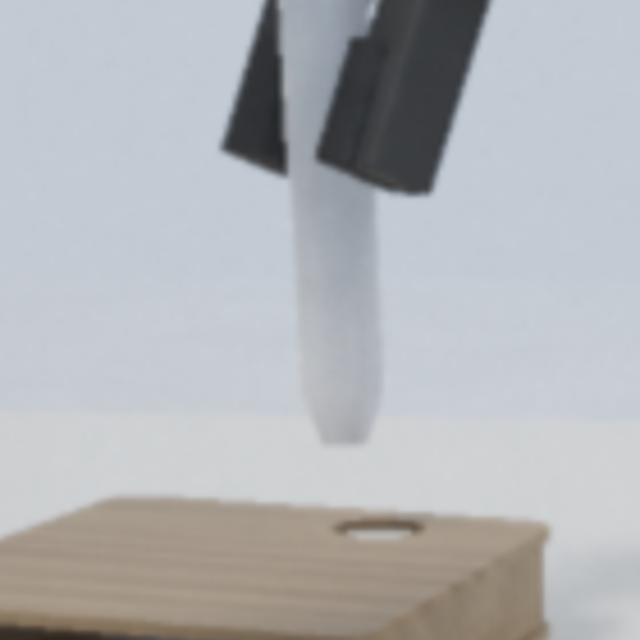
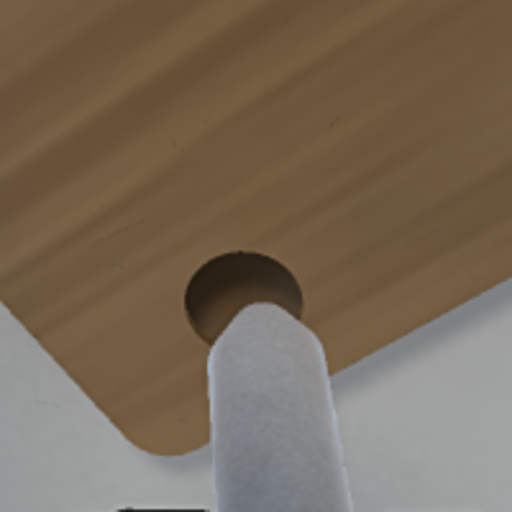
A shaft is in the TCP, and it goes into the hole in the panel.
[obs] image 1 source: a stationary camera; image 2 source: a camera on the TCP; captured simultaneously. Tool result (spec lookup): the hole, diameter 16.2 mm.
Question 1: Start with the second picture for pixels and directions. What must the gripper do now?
Swing the shaft's tail end 4 deg to the left, pivoting on its tip. Shift the shaft 2.5 mm to the left and 4.9 mm further from the camera. Then guide it straight in.
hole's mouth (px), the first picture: (378, 528)
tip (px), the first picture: (345, 443)
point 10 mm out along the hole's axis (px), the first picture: (378, 468)
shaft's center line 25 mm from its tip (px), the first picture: (338, 290)
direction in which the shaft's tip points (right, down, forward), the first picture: [0.04, 0.97, 0.24]
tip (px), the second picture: (262, 329)
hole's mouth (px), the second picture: (243, 304)
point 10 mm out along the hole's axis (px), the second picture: (242, 343)
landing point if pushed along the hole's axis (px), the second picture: (263, 273)
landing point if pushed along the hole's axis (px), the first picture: (346, 528)
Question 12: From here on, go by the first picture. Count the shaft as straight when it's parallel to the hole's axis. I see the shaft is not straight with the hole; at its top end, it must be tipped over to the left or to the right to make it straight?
It must be tipped to the right.
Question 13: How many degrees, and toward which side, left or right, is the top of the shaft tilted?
2 degrees, left
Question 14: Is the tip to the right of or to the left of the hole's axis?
left
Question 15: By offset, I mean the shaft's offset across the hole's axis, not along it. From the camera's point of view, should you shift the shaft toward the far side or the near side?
The far side
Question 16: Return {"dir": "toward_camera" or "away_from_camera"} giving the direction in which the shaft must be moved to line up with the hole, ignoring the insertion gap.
{"dir": "away_from_camera"}
